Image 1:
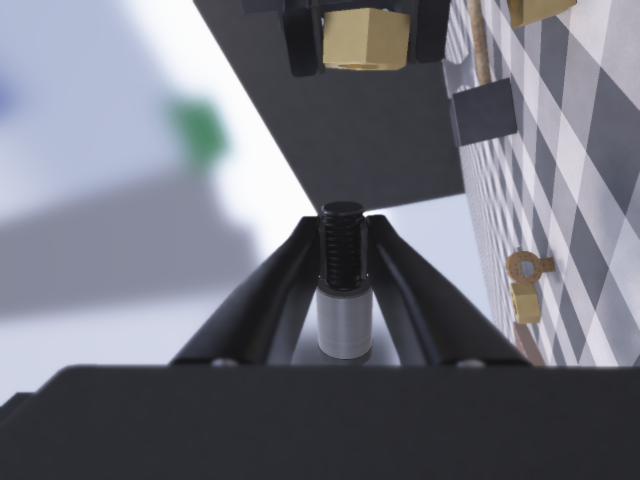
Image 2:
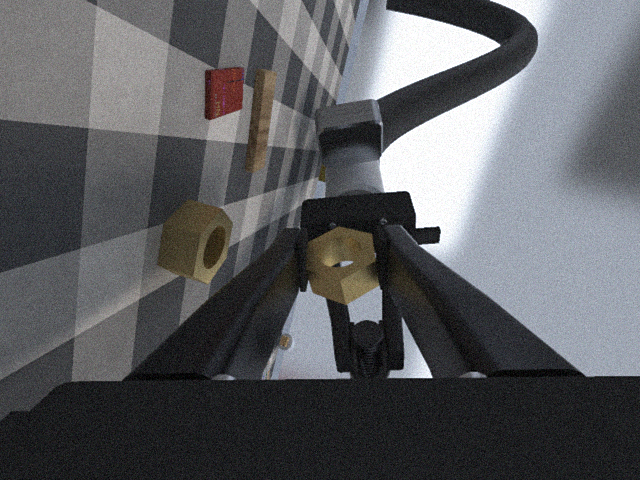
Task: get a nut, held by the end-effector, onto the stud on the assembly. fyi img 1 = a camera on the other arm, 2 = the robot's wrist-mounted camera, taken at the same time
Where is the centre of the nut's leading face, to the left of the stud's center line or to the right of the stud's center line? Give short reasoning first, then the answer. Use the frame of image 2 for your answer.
Leading end at (345, 275), stud at (367, 332)
Gap along the axis ≈ 46.7 mm
Pushed straight on, it lands at (352, 341)
Its miss has a component of 15.3 px to the left
Scale that way ≈ 2.05 px/mm
Offset = 15.3 / 2.05 = 7.5 mm
Answer: Left
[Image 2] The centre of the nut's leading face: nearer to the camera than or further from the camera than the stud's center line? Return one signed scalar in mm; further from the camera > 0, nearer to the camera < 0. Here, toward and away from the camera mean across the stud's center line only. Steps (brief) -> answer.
Image 2: leading end at (345, 275), stud at (367, 332)
Image 1: leading end at (362, 66), stud at (342, 206)
Let g be the gap along the axis, d the offset away from image 2's camera, and s the offset to the right in image 2
s ≈ -7.5 mm
In image 2 it looks 22.0 mm out along the axis: 0.56 g + 0.83 d + 0.03 s = 22.0
In image 1 it looks 46.1 mm out along the axis: 0.96 g - 0.29 d - 0.01 s = 46.1
Solving: g = 46.5 mm, d = -4.6 mm
Answer: -4.6
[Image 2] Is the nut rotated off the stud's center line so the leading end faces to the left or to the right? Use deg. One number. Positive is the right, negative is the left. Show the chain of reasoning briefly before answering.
Leading end at (345, 275)
10 mm back along its center line: (341, 258)
If it were straight, that would be at (342, 257)
The difference has a component of 1.9 px to the left
At about 2.62 px/mm, that's 1.9 / 2.62 = 0.7 mm
Its rear end leans asin(0.7 / 10) = 4° that way, so its leading end points to the right
Answer: 4
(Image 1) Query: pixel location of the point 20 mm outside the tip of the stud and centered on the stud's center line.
(341, 151)
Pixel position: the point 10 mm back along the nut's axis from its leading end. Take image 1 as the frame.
(365, 32)
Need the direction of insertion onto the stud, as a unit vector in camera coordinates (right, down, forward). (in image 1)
[0.04, 0.93, 0.36]
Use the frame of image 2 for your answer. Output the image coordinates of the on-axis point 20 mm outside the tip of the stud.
(365, 307)
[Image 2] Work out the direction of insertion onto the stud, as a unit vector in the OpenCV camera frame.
[0.12, 0.76, 0.63]
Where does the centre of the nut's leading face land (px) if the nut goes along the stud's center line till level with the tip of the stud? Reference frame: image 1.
(362, 202)
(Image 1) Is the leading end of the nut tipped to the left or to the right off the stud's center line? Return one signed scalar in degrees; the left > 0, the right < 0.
4
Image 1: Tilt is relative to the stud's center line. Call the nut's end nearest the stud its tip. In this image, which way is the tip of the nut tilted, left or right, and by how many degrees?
Left, 4 degrees
